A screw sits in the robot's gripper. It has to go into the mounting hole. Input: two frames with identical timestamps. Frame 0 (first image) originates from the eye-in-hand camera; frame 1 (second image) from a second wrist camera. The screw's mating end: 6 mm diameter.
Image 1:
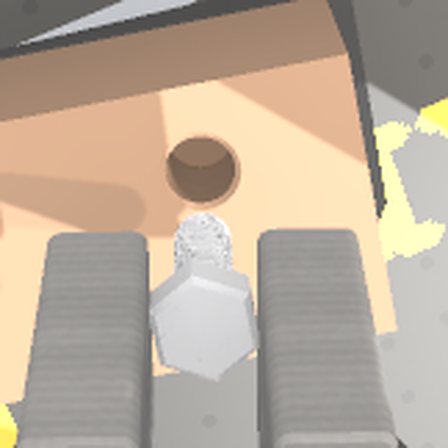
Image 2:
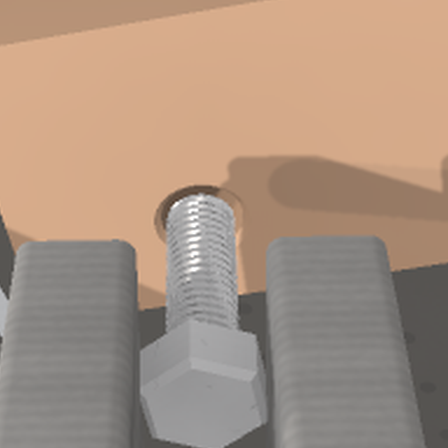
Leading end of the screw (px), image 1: [202, 238]
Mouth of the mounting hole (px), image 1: [200, 171]
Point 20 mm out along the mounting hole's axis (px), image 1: [201, 241]
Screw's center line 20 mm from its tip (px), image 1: [204, 318]
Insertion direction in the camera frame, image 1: [-0.01, -0.31, 0.95]
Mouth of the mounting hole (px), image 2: [202, 221]
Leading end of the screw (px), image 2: [200, 218]
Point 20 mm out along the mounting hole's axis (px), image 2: [205, 378]
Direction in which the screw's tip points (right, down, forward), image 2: [-0.02, -0.61, 0.79]
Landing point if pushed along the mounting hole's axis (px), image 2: [199, 176]
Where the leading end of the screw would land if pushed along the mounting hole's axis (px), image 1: [202, 218]
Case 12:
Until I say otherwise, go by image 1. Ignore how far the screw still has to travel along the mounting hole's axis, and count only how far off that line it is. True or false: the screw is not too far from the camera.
False
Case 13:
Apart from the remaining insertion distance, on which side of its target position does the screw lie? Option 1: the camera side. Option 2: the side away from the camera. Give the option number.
2
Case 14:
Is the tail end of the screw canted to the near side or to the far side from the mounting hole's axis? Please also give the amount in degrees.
0.0°
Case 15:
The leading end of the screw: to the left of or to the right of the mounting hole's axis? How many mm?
Right, 0.2 mm
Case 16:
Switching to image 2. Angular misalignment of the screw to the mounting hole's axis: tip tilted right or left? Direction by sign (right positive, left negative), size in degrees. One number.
0.0
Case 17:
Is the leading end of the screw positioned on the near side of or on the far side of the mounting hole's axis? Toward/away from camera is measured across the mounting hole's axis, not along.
Near side
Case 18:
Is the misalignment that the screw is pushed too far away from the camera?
No
